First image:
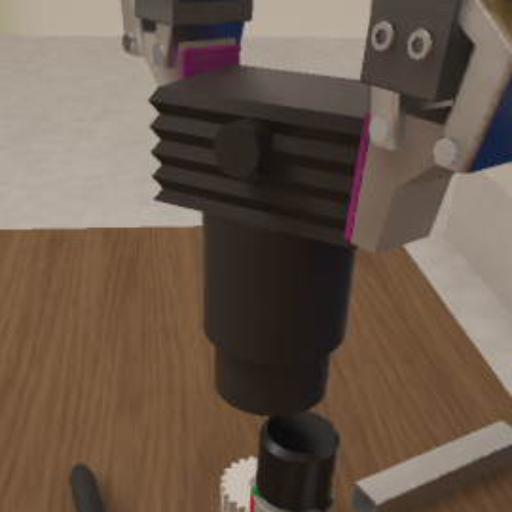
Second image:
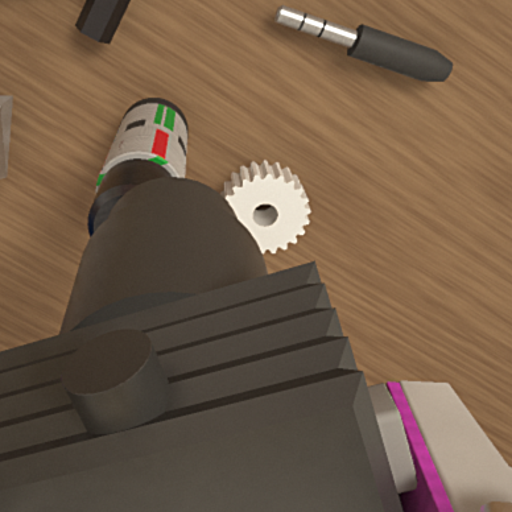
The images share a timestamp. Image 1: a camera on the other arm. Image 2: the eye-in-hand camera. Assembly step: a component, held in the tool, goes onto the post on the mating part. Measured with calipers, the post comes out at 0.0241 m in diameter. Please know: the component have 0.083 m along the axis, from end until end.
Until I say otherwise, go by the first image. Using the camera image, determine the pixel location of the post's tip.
(300, 430)
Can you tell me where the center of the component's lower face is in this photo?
(270, 382)
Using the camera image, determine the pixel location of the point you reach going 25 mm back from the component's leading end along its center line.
(274, 309)
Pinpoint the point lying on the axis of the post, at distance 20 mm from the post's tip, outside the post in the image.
(307, 376)
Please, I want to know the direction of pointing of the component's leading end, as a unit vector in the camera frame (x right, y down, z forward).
[0.00, 0.82, 0.57]
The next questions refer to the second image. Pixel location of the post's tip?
(131, 229)
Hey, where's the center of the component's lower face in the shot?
(172, 240)
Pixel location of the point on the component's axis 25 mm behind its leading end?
(171, 295)
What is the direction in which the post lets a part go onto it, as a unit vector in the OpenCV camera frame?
[0.09, -0.40, 0.91]
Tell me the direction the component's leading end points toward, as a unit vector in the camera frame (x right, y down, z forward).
[0.05, -0.40, 0.91]
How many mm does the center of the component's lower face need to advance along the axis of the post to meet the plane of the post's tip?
12 mm
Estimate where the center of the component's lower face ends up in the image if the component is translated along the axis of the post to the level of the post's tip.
(174, 219)
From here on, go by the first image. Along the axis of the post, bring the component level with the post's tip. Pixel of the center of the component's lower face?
(267, 414)
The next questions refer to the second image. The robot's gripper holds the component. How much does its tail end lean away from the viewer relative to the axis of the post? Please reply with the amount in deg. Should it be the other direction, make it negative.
0
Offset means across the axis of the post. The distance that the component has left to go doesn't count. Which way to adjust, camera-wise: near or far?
Far.
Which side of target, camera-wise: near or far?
Near.
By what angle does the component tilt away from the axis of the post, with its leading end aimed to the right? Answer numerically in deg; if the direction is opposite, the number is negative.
-2
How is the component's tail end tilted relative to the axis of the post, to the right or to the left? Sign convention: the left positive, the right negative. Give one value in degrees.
-2
